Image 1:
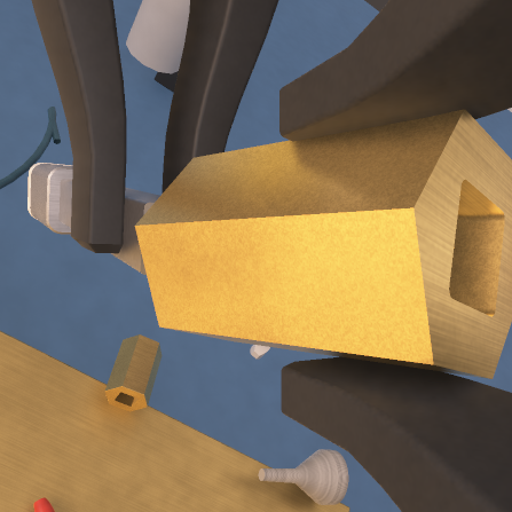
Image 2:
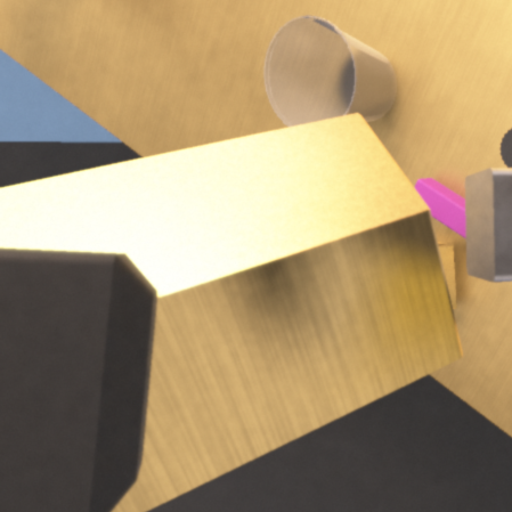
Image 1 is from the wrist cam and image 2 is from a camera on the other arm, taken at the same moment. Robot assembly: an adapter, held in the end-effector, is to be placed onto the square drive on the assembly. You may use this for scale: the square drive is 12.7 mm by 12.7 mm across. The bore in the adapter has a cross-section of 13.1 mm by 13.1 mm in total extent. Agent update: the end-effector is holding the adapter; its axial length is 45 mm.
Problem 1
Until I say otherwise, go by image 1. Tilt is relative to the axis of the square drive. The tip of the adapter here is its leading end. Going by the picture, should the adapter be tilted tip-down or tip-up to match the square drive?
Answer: tip-up

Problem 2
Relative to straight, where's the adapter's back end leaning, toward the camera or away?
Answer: It's leaning away from the camera.

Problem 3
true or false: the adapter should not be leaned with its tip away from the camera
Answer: false

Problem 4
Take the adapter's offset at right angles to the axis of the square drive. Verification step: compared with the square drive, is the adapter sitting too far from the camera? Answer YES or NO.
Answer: YES

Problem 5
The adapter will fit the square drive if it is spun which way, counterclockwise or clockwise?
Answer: counterclockwise

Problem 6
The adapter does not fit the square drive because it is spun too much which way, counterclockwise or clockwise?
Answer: clockwise
